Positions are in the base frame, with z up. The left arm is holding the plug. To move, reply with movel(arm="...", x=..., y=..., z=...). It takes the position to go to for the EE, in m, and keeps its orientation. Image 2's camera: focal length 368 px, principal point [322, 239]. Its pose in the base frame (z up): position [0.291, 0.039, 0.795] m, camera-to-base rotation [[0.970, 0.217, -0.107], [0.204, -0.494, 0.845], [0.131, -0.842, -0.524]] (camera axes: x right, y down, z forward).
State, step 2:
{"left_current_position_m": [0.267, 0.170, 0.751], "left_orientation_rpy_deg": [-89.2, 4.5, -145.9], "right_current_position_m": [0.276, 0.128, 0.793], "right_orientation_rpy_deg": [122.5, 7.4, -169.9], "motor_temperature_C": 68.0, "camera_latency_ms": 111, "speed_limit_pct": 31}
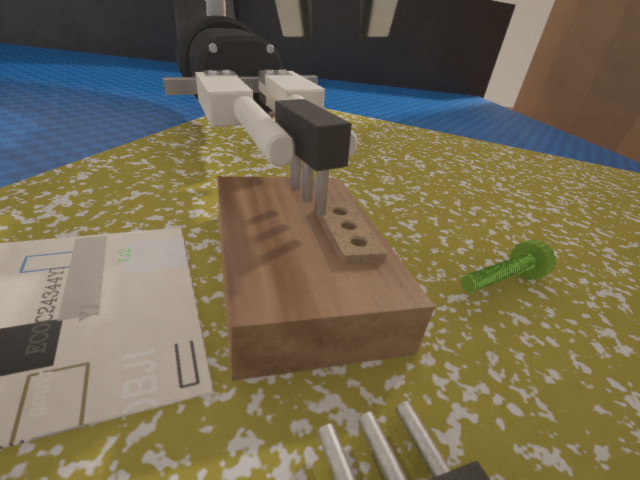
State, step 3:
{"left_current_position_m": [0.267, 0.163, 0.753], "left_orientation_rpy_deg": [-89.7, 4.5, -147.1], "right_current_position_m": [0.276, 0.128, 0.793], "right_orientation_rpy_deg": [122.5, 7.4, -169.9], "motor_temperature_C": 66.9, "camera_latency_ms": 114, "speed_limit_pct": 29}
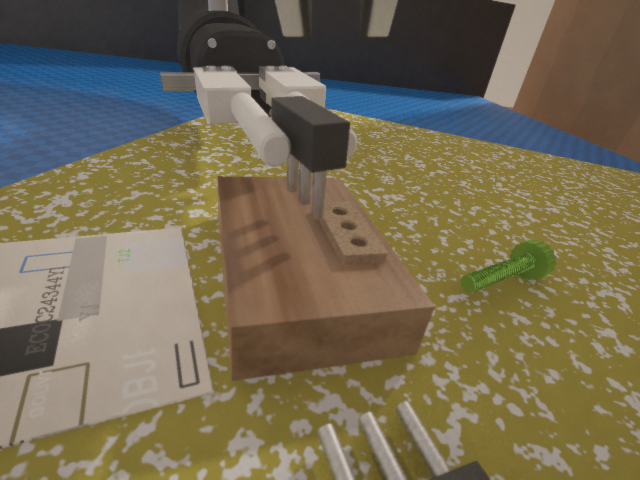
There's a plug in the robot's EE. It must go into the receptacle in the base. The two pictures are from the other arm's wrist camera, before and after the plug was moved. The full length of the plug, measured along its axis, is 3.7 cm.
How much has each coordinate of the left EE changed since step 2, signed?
[0.000, -0.007, 0.002]

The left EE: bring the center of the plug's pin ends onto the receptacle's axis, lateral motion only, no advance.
movel(arm="left", x=0.286, y=0.164, z=0.753)
